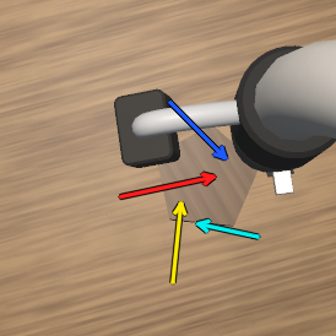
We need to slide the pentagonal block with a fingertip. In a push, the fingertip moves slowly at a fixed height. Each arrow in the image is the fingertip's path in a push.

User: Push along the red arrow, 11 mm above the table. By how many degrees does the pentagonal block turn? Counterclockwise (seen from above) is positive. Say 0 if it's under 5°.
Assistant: 0

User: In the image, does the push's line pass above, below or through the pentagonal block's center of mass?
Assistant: Through it

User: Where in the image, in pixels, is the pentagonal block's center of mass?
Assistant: (205, 179)

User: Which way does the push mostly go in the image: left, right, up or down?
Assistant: right

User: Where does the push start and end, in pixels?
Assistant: From (120, 196) to (213, 177)
